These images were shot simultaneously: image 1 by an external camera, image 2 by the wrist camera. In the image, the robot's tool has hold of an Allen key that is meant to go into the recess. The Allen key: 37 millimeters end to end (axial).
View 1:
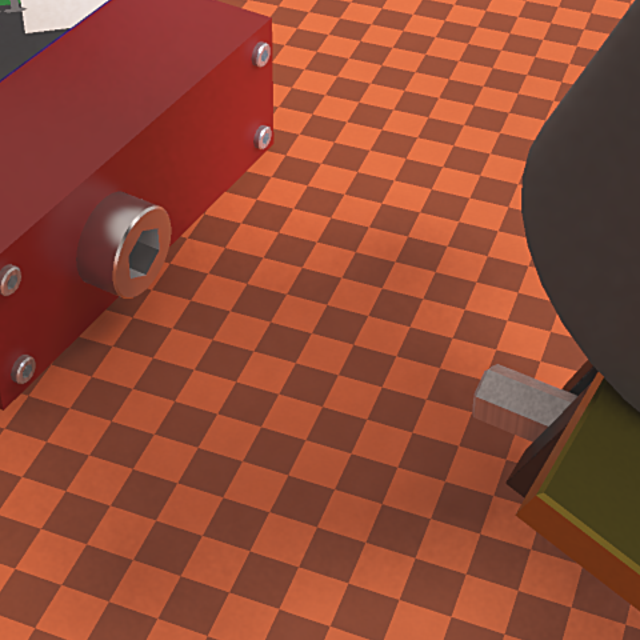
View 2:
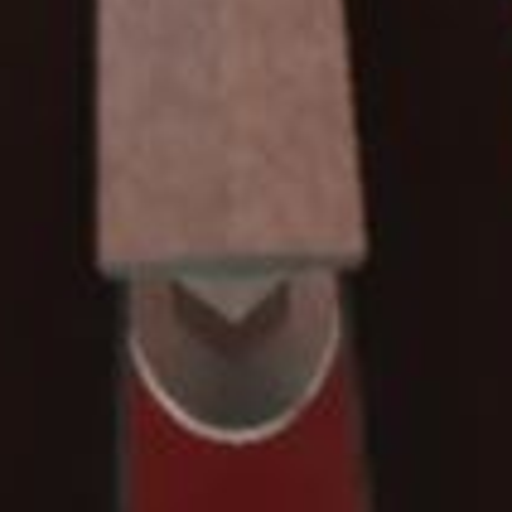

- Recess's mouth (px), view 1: (144, 253)
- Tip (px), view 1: (482, 389)
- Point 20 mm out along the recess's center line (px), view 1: (239, 292)
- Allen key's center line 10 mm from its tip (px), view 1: (541, 413)
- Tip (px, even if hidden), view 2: (227, 182)
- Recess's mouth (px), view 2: (230, 272)
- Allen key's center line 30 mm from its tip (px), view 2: (222, 78)
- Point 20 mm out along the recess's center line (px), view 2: (229, 249)
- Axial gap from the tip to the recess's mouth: 65.2 mm
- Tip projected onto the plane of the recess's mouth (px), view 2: (232, 283)
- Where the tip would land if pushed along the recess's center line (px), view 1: (143, 250)
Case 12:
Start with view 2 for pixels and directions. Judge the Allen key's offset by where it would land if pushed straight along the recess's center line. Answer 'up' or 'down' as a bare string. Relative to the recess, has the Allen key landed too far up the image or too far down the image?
down
